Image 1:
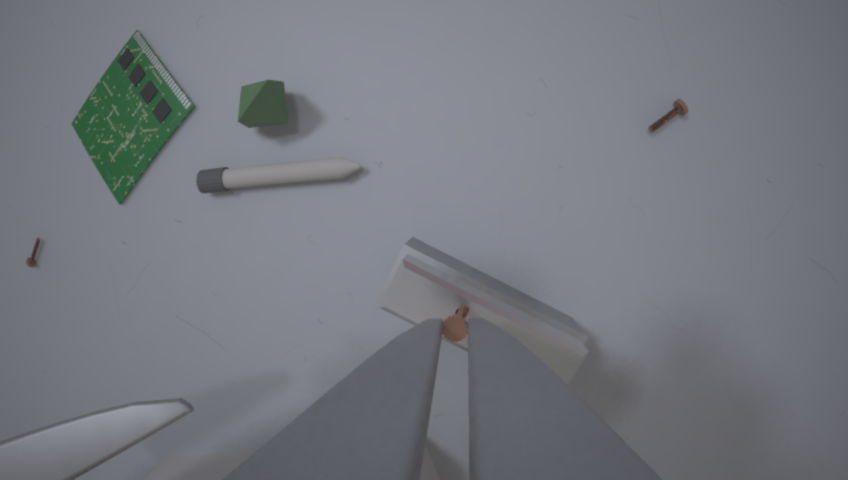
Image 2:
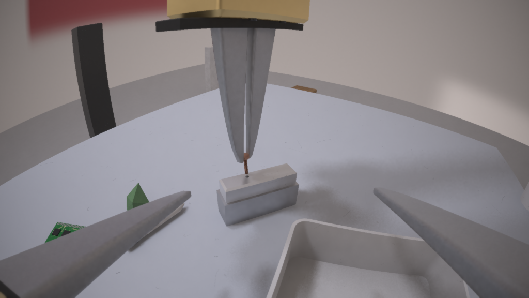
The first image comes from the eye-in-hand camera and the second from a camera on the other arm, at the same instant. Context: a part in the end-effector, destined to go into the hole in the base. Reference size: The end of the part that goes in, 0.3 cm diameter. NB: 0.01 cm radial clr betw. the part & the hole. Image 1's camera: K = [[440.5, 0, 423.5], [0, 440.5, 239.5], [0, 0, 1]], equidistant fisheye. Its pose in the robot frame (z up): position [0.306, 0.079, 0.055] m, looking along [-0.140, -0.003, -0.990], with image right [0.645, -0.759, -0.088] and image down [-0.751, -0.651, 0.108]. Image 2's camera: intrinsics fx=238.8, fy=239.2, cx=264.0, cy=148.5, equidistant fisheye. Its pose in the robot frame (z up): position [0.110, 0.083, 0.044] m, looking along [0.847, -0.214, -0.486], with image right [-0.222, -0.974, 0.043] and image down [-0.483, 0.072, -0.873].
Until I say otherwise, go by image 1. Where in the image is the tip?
(464, 309)
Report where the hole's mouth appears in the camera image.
(460, 313)
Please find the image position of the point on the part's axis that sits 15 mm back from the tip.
(457, 324)
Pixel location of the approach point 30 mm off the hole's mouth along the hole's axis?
(459, 345)
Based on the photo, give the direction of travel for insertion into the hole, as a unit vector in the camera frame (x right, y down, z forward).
[0.09, -0.11, 0.99]
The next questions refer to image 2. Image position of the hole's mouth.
(247, 176)
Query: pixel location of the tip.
(246, 173)
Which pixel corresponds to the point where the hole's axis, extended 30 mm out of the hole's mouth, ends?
(247, 146)
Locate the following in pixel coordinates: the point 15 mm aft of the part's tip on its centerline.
(245, 159)
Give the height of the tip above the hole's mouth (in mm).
1.9 mm
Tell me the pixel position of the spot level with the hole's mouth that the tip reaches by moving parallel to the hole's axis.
(246, 175)
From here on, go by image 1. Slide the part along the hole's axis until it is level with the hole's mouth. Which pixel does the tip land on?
(464, 307)
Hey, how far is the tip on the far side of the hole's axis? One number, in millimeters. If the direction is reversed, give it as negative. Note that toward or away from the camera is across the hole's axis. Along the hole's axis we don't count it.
-1.8
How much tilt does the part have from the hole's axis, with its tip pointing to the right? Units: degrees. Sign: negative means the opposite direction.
+7.7
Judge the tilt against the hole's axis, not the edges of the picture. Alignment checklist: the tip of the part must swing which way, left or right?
left
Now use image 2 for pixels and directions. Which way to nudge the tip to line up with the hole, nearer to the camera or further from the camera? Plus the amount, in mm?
Nearer, 2.1 mm
